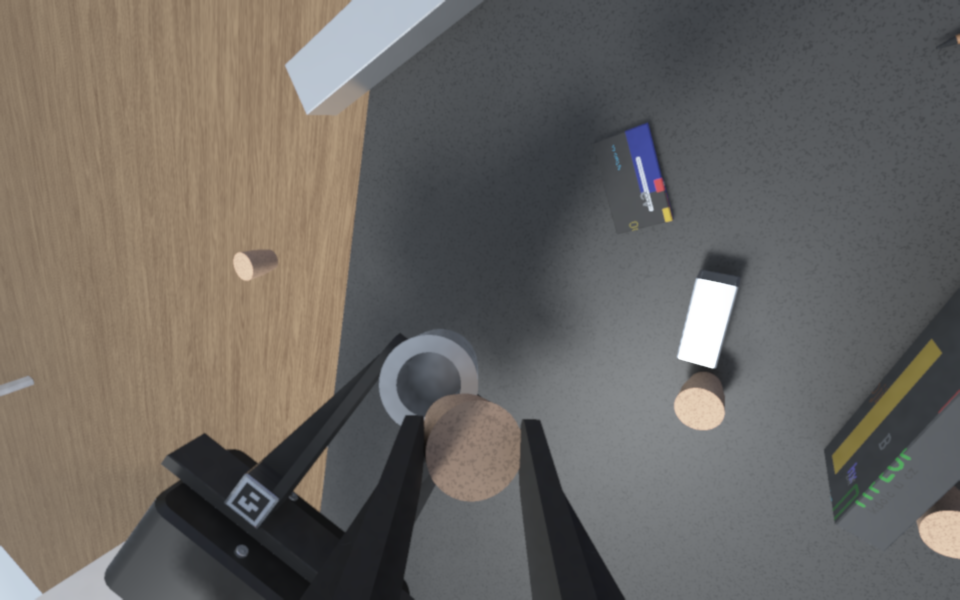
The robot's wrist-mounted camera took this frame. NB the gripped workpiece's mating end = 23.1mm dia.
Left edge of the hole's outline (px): (396, 384)
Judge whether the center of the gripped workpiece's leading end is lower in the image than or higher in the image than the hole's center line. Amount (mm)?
7 mm lower
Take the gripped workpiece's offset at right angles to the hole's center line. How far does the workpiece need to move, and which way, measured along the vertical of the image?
7 mm toward the top
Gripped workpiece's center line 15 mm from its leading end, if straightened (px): (450, 436)
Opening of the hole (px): (428, 384)
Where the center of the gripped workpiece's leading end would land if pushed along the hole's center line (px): (456, 405)
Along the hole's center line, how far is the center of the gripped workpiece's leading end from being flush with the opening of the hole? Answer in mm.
Can't tell exactly from nearly end-on: roughly 21 to 41 mm. A look from the side would settle it.
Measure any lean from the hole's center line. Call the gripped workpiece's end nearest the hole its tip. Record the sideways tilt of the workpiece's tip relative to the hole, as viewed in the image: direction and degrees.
Left, 14°
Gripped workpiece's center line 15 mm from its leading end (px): (463, 436)
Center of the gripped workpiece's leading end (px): (453, 424)
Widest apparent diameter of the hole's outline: 65 px
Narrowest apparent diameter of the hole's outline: 64 px
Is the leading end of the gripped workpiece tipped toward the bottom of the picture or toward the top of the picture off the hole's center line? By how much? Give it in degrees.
0 degrees
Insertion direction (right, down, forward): [-0.01, 0.02, 1.00]
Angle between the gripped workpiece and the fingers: 20 degrees
